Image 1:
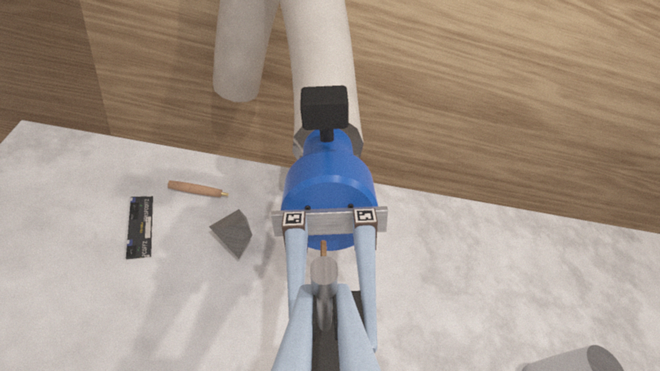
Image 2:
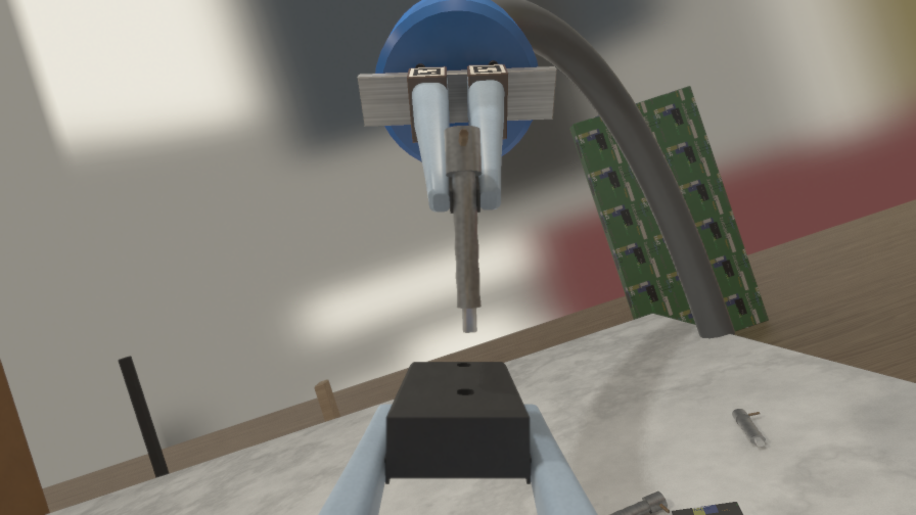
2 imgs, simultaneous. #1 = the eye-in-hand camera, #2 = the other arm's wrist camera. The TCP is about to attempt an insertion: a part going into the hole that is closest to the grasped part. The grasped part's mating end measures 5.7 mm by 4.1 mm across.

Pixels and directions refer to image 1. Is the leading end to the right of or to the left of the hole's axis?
Left
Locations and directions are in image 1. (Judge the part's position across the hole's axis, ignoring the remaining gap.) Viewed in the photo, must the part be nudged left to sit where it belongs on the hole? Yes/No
No
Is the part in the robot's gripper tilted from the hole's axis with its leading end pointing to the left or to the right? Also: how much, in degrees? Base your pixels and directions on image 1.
Left, 2.2°
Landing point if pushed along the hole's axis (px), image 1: (326, 335)
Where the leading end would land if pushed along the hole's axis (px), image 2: (470, 384)
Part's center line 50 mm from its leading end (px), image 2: (463, 160)
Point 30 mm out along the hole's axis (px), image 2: (465, 282)
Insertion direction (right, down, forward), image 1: [0.03, 0.66, 0.75]
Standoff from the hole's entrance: 15.4 mm
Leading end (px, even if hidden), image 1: (324, 324)
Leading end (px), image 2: (470, 331)
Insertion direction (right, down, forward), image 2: [0.00, 1.00, -0.01]
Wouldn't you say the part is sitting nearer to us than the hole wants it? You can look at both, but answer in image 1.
Yes
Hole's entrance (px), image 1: (328, 319)
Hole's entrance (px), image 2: (465, 392)
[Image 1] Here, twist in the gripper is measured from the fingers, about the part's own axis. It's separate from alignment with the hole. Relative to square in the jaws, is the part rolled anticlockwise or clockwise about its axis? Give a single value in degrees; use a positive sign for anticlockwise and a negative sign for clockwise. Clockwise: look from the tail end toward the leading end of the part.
0.7
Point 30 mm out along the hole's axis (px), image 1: (326, 297)
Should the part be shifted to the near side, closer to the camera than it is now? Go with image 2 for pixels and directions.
Yes
